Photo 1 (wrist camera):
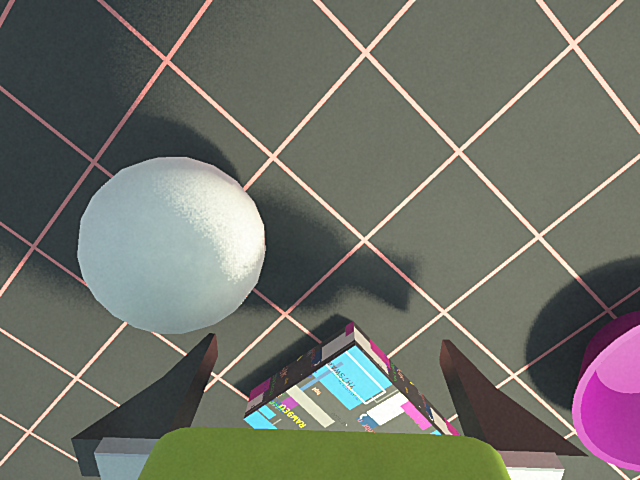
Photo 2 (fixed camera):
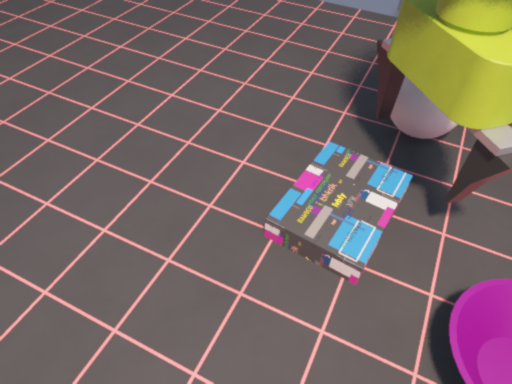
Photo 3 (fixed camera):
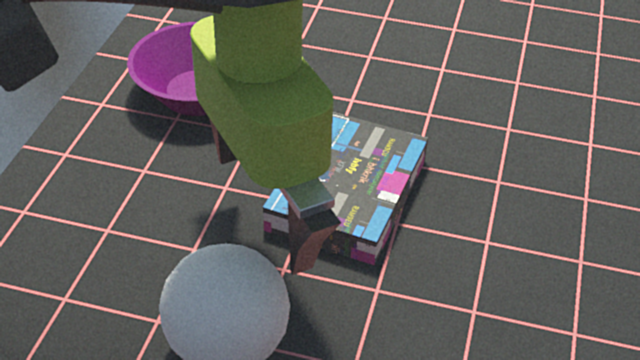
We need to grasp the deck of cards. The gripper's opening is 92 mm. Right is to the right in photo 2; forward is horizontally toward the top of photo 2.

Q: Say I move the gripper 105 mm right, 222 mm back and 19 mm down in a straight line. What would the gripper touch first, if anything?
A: The bowl
